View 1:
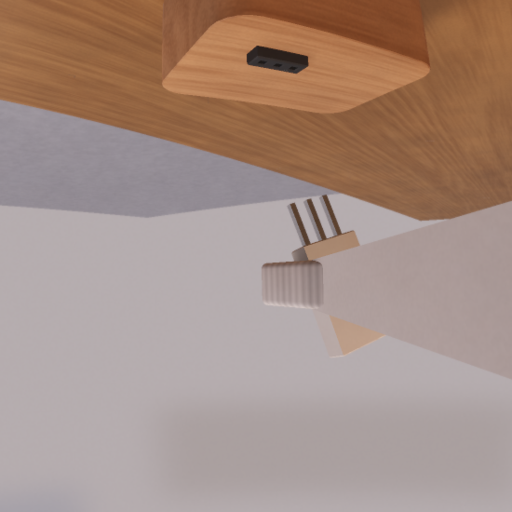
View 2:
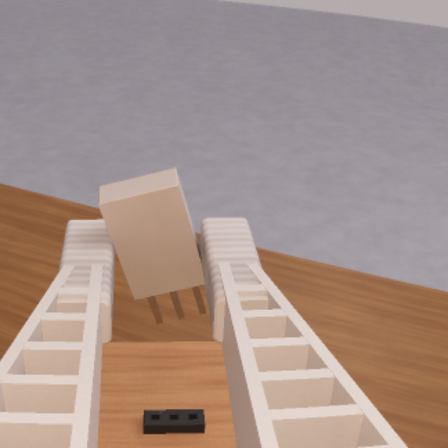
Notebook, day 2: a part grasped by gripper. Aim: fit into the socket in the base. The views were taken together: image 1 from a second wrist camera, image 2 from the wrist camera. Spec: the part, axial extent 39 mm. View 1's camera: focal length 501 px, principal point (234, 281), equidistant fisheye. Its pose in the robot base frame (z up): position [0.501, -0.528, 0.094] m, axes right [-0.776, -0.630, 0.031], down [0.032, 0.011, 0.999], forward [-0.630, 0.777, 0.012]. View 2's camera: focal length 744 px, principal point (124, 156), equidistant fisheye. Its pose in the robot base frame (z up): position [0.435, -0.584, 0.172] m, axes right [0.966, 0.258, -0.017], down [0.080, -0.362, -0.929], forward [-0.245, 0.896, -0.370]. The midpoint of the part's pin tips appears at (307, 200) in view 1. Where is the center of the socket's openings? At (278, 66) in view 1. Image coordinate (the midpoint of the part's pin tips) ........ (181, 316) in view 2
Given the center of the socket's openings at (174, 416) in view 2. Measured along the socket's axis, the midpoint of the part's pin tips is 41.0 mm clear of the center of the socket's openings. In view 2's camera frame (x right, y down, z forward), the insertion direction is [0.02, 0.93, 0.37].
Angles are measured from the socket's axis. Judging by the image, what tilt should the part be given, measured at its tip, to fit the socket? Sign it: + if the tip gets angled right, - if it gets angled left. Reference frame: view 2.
-14°
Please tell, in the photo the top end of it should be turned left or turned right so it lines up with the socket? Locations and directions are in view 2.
right
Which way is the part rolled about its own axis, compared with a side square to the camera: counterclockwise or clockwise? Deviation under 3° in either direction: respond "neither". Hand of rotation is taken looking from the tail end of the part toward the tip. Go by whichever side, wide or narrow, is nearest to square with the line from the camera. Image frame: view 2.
Clockwise
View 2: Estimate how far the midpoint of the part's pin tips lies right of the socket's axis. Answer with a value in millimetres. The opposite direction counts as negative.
1.2
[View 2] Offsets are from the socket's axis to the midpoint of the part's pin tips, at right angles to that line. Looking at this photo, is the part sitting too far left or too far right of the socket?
It's sitting too far right.
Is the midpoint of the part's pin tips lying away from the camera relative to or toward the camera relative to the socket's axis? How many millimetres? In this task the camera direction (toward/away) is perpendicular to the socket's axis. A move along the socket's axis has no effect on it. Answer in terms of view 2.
Toward, 11.5 mm
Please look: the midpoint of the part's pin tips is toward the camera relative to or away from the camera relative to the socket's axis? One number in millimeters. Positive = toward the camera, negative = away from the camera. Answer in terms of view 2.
11.5
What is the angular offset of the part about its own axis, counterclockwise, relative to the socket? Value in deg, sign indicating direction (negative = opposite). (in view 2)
1
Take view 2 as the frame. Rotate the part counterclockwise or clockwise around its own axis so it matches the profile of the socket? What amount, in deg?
Clockwise, 1°
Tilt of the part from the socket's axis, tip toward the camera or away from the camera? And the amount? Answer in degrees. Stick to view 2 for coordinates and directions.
Away, 13°
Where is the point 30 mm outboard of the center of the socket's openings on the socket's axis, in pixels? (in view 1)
(283, 166)
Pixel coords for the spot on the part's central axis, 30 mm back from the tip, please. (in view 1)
(349, 313)
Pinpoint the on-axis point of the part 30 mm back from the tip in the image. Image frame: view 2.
(148, 218)
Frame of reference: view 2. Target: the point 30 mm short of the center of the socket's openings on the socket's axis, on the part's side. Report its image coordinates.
(176, 327)
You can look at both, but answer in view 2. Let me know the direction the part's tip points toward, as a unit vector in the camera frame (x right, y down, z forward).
[0.27, 0.80, 0.53]
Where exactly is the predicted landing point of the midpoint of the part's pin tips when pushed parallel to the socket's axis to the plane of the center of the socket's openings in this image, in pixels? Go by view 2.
(177, 445)
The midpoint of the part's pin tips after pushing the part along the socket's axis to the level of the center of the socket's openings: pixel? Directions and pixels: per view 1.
(298, 50)
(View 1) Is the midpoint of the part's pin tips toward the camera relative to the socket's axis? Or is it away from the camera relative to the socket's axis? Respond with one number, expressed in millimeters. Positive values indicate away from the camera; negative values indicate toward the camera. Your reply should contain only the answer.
-10.0
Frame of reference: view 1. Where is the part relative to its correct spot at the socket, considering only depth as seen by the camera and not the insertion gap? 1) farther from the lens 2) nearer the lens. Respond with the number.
2
